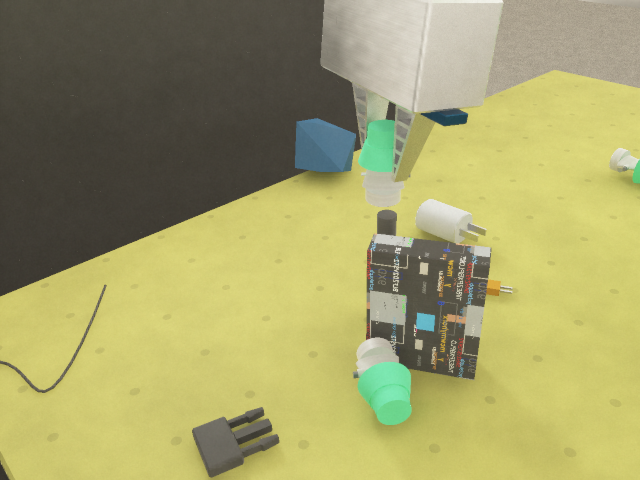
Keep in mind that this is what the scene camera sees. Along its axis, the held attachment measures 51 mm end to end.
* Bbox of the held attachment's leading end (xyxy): [365, 190, 400, 207]
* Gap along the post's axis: 9.0 mm
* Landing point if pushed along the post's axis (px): (382, 210)
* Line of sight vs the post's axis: 60°
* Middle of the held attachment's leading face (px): (382, 198)
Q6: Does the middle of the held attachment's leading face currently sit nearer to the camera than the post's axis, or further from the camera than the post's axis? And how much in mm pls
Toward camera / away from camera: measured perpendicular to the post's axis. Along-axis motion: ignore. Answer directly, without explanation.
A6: 4.7 mm further
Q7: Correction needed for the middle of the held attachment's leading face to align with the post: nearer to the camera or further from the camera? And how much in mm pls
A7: 4.7 mm nearer
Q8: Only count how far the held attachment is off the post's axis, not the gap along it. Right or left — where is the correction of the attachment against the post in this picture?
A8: Right
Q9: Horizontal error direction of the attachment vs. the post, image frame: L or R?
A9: L
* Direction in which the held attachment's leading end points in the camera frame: [0.03, 0.85, 0.52]
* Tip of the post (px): (387, 214)
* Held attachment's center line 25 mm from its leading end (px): (383, 164)
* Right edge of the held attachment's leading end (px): (400, 199)
